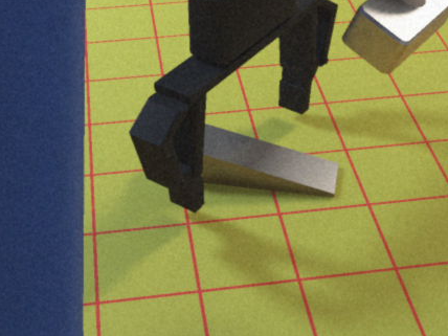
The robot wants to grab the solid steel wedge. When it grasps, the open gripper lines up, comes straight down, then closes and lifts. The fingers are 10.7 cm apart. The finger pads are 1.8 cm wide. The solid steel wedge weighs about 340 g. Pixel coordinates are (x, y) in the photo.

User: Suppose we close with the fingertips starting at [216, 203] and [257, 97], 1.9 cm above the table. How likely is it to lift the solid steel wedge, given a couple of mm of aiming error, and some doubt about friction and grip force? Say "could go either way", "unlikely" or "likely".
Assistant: could go either way
